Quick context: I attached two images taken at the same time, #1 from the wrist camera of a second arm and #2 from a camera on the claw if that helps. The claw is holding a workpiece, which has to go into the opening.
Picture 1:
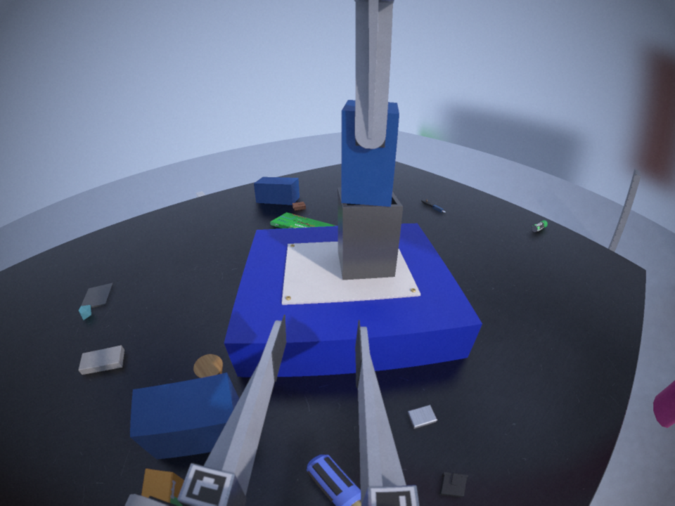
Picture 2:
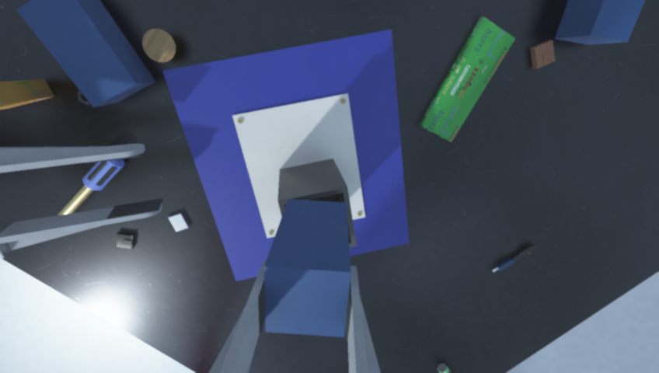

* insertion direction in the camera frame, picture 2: [-0.12, -0.36, 0.92]
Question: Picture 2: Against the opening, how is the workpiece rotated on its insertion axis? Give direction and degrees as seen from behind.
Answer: Clockwise 13.1°
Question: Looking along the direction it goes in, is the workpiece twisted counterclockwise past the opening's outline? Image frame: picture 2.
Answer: No.
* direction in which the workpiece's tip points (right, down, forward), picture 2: [0.03, -0.37, 0.93]
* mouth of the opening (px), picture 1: (368, 195)
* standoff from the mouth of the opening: 4 mm
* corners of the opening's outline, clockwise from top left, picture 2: (284, 205), (343, 192), (351, 243), (296, 254)
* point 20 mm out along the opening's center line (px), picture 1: (369, 174)
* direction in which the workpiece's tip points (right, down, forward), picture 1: [0.01, 0.76, 0.65]
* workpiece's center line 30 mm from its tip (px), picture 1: (369, 162)
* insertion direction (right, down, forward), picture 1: [0.00, 0.85, 0.53]
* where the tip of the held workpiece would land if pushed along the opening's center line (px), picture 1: (367, 196)
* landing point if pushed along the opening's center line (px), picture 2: (315, 224)
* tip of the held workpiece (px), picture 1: (367, 192)
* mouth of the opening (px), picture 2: (319, 224)
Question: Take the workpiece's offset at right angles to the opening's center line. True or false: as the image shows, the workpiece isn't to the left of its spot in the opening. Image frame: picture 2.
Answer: False
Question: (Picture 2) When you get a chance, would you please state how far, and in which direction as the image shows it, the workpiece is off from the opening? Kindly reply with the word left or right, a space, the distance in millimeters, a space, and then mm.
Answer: left 3 mm
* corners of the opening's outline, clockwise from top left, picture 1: (342, 188), (385, 187), (397, 204), (347, 205)
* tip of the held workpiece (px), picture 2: (316, 226)
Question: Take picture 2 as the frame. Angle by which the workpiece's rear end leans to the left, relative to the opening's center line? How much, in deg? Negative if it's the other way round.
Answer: 8.8
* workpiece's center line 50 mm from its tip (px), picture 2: (310, 267)
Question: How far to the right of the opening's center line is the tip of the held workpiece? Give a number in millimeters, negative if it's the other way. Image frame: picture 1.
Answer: -1
